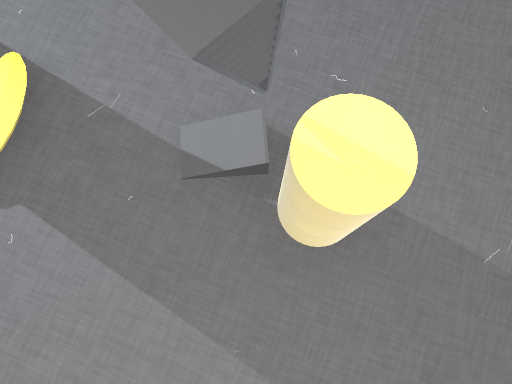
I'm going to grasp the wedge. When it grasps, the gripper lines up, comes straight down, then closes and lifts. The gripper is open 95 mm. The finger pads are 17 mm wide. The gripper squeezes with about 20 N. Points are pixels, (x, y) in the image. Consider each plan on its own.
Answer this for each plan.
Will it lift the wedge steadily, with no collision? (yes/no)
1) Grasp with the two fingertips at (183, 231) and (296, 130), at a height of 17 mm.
no
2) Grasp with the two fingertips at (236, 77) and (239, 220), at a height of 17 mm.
yes
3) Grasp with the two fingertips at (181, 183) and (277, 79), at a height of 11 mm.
no
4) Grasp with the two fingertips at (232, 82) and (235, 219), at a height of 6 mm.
yes
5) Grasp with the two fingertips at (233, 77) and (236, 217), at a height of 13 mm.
yes
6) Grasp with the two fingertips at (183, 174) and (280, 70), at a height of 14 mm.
no
